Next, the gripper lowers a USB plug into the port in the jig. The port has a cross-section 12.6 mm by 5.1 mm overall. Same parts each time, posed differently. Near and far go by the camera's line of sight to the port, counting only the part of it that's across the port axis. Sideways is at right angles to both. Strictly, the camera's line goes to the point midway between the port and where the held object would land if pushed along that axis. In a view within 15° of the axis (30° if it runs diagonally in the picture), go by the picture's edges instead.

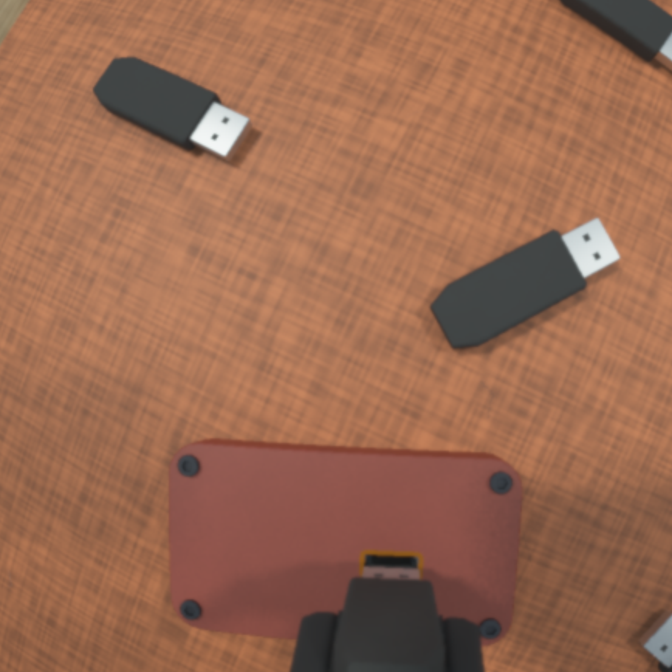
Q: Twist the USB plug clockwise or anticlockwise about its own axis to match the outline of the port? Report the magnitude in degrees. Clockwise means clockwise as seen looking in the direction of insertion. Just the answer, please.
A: 0°

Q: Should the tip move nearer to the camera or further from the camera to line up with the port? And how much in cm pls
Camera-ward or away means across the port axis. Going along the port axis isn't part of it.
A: 0.00 cm

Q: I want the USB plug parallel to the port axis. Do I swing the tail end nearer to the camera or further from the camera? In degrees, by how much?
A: 0°
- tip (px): (390, 577)
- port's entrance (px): (391, 565)

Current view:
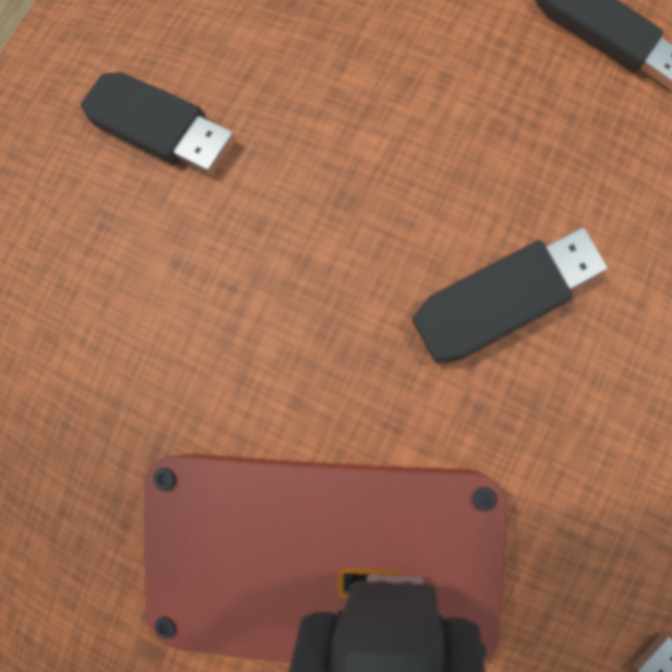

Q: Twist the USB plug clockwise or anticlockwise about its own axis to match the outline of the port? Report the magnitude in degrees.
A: 0°

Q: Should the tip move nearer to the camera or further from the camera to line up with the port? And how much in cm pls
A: further, 0.13 cm

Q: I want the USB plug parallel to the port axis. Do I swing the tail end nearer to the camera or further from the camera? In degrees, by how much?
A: 0°
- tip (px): (395, 585)
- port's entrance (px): (370, 584)

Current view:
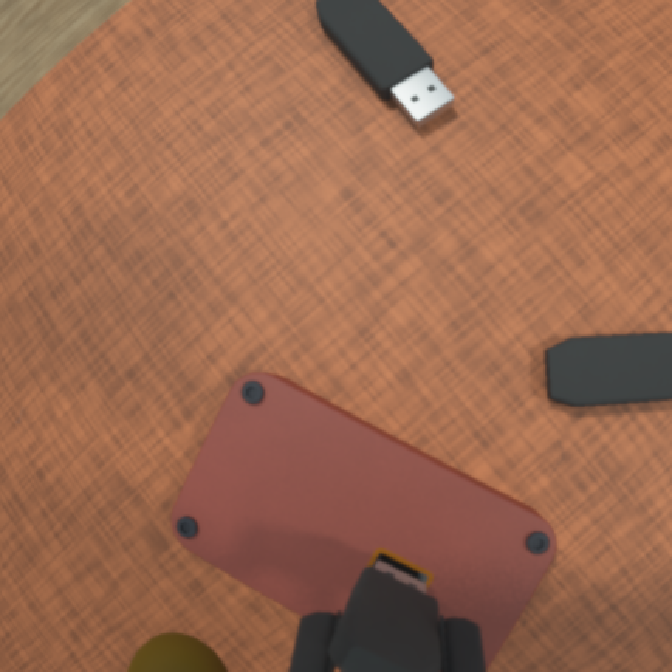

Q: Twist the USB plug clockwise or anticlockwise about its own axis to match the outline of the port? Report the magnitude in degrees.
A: 0°

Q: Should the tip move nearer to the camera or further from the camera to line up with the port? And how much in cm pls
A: nearer, 0.03 cm

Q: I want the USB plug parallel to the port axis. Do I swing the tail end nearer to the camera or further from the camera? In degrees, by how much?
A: 0°
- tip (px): (397, 580)
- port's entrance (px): (399, 573)

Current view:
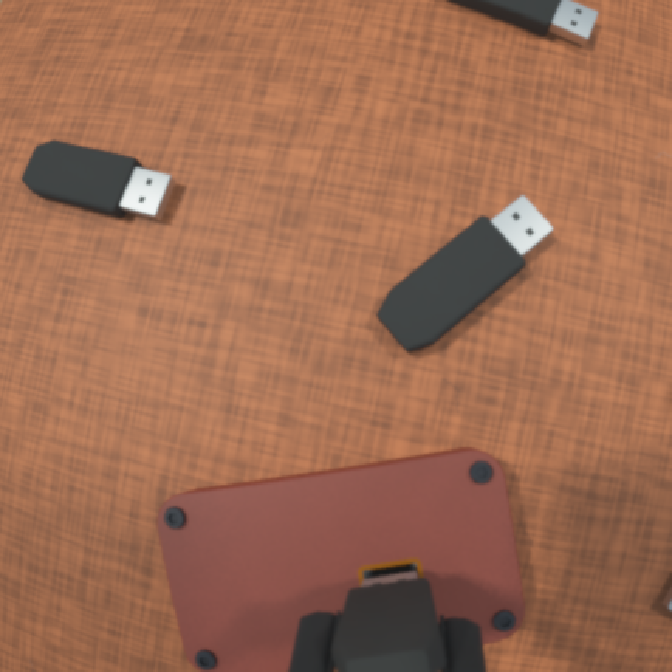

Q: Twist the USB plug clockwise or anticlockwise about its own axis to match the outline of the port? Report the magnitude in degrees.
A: 0°

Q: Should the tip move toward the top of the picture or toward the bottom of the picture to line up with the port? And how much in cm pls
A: 0.00 cm

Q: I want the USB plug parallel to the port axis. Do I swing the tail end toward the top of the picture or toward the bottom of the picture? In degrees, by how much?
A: 0°
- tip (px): (391, 584)
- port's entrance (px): (390, 576)

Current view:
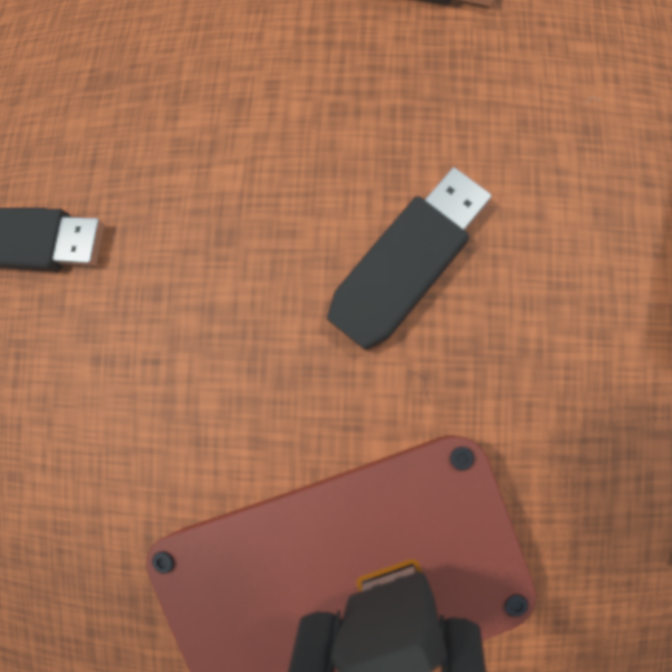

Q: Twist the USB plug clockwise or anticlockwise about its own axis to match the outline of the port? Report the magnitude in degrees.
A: 0°

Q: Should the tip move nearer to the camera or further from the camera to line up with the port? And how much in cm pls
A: further, 0.01 cm

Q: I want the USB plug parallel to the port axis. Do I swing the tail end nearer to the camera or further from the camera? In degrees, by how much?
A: 0°
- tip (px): (391, 584)
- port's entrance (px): (391, 582)

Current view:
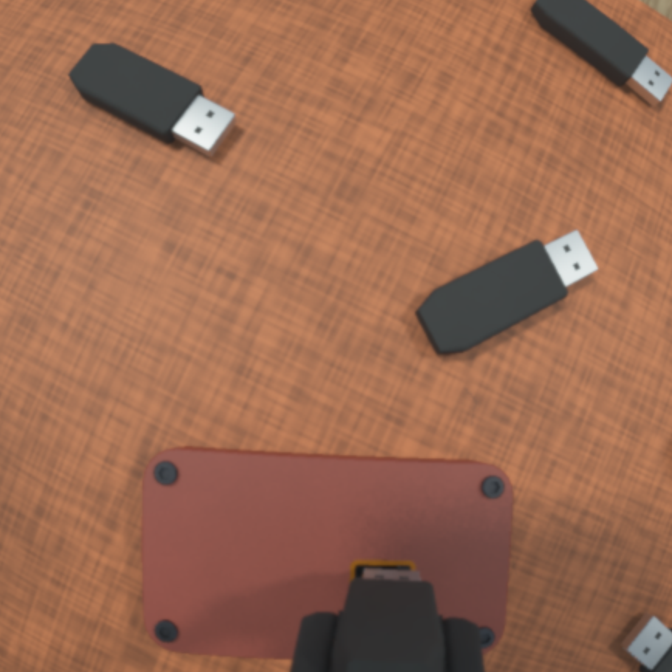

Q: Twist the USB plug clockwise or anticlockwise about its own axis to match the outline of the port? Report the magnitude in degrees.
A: 0°

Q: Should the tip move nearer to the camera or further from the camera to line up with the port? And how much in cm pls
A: nearer, 0.08 cm
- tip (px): (391, 579)
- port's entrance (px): (382, 575)

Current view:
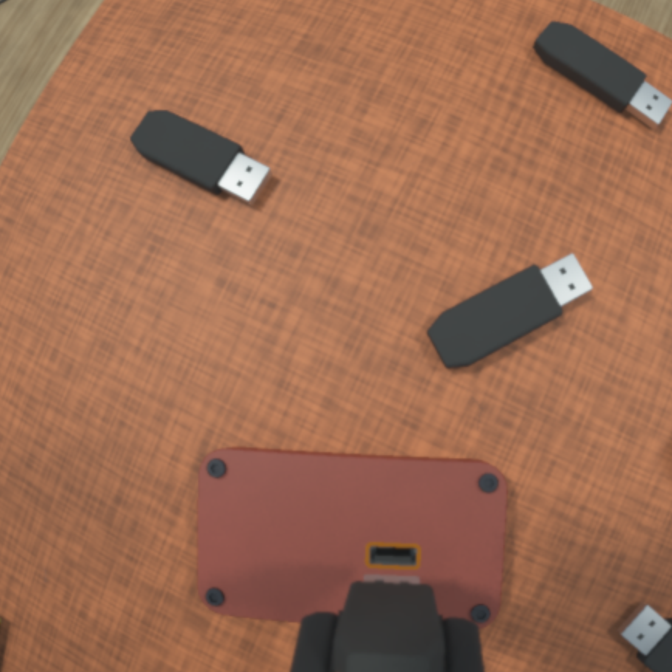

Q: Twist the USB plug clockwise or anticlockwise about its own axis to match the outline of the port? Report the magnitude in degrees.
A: 0°

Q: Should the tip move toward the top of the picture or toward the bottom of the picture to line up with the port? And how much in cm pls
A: 0.00 cm

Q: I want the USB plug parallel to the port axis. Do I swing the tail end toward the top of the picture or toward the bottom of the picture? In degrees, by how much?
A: 0°
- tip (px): (391, 584)
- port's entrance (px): (393, 556)

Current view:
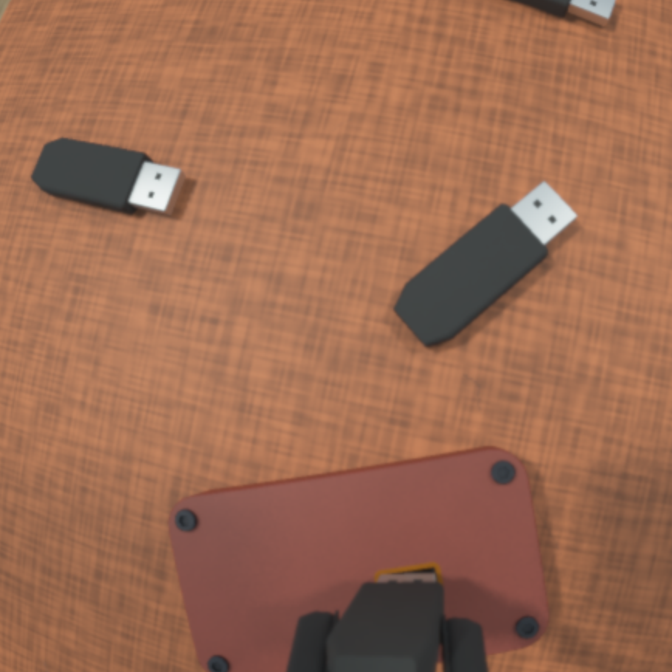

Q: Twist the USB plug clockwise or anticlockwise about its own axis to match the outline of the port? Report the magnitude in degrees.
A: anticlockwise, 8°

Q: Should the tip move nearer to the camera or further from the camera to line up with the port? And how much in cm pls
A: 0.00 cm

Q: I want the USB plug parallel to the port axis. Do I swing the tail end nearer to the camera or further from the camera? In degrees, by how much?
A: nearer, 1°
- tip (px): (408, 583)
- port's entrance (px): (408, 581)
